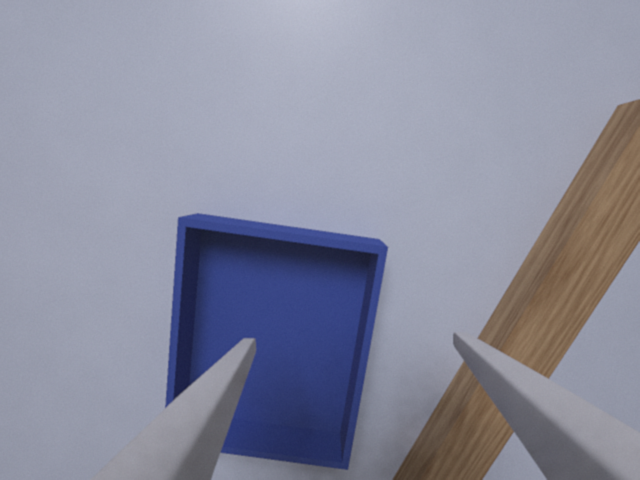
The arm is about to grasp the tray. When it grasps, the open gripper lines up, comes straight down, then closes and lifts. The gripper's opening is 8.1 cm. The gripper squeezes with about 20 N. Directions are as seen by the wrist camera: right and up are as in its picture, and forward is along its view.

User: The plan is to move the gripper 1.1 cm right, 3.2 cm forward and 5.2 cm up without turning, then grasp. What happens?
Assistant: A finger hits the tray on the way in.

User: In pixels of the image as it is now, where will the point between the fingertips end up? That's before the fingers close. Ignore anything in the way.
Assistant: (368, 220)

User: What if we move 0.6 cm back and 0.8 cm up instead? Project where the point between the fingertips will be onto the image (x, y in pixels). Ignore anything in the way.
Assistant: (355, 325)

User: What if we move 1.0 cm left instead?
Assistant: (329, 341)
